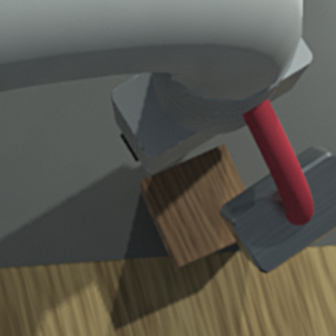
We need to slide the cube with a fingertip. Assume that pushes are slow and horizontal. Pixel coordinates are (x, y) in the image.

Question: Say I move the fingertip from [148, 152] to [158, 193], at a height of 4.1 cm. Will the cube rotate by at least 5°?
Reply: Yes.
